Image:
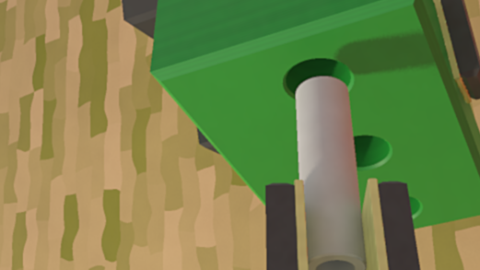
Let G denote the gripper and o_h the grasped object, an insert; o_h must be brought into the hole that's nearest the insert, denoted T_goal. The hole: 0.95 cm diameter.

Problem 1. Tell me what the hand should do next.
Shift the insert 4.1 mm farther from the camera. Then guide it straight in.
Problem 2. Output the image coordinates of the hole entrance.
(318,81)
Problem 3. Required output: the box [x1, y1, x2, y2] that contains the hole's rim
[285, 60, 351, 102]
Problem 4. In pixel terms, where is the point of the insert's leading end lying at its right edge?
(348,92)
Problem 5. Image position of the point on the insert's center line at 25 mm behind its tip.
(334,260)
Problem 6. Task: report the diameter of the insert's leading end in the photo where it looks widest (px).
53 px
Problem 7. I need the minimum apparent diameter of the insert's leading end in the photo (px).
34 px
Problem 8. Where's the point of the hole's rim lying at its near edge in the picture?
(316,60)
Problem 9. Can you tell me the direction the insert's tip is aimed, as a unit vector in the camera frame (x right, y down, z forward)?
[-0.01, -0.76, 0.65]
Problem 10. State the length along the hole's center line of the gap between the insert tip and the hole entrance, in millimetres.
5.7 mm
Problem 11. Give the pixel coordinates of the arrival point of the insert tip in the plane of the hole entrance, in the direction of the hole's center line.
(319,62)
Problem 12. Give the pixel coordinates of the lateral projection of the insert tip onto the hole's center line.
(320,113)
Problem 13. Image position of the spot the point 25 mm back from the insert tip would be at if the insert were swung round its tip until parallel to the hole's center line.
(335,263)
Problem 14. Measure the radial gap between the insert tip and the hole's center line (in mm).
4.2 mm
